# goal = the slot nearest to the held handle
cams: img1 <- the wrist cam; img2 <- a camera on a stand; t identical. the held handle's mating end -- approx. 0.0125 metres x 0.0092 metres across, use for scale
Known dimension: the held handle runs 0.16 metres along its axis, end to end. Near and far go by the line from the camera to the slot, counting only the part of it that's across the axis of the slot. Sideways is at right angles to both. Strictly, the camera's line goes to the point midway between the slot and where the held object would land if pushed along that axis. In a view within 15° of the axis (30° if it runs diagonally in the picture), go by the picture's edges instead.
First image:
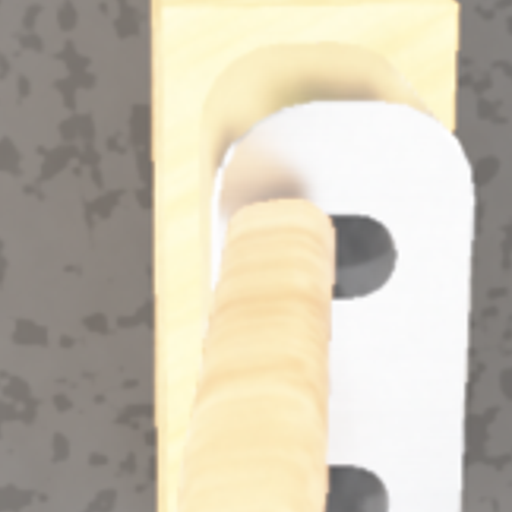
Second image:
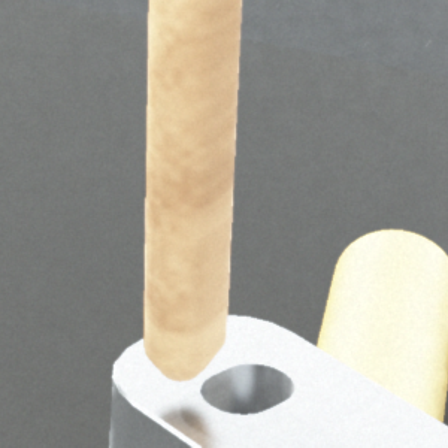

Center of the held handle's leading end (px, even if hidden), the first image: [280, 225]
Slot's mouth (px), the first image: [339, 256]
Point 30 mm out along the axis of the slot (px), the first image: [374, 343]
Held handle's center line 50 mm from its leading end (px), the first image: [258, 428]
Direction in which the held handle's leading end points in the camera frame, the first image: [0.12, -0.37, 0.92]
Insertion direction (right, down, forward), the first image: [0.00, -0.29, 0.96]
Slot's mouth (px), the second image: [247, 388]
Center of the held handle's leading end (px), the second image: [184, 364]
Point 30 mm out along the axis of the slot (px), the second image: [263, 196]
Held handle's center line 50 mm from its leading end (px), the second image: [194, 55]
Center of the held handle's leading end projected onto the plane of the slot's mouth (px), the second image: [182, 390]
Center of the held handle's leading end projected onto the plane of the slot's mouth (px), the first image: [277, 216]

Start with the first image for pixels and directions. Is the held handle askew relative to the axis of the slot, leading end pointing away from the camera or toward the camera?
Toward

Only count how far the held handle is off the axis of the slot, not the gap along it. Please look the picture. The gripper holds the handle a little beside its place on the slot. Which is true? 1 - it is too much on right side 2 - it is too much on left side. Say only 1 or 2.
2

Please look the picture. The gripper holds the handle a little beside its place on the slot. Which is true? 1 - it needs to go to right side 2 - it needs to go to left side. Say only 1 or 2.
1

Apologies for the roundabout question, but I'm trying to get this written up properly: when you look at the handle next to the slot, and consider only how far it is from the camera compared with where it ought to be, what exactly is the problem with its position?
It's too close to the camera

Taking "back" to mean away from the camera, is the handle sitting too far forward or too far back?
too far forward

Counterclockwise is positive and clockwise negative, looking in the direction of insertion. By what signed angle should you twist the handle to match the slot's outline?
-11°

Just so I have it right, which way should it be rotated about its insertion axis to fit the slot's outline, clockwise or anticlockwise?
Clockwise
